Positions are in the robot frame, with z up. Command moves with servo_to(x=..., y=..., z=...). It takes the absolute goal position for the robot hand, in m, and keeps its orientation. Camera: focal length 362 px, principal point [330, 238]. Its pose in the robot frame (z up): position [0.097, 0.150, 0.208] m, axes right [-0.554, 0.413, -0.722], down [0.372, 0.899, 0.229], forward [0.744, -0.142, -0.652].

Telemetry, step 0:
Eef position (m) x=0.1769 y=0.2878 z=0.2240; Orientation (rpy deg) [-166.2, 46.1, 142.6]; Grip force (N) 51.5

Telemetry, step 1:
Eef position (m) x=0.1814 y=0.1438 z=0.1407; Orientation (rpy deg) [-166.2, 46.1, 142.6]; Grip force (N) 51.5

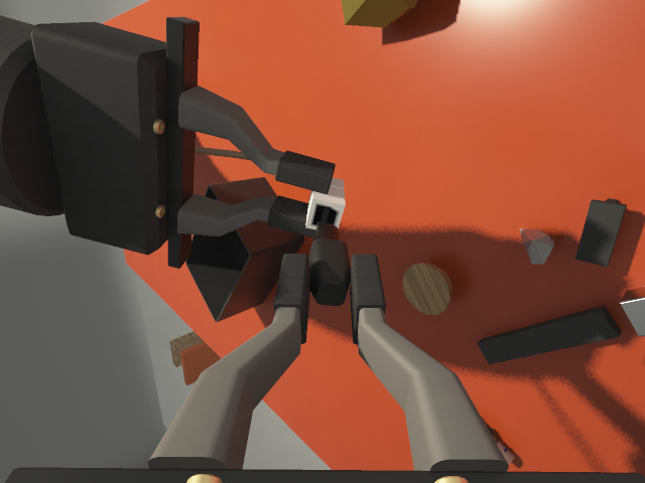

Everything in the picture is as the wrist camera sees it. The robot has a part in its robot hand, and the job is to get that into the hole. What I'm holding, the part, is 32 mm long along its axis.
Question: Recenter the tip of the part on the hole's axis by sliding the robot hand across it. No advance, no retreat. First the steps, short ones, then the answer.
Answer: Now at x=0.1814 y=0.1438 z=0.1407
Move by x=-0.0008 y=-0.0012 z=0.0006
x: 0.1814 - 0.0008 = 0.1806
y: 0.1438 - 0.0012 = 0.1426
z: 0.1407 + 0.0006 = 0.1413
So: servo_to(x=0.1806, y=0.1426, z=0.1413)
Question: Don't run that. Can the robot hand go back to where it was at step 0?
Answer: servo_to(x=0.1769, y=0.2878, z=0.2240)
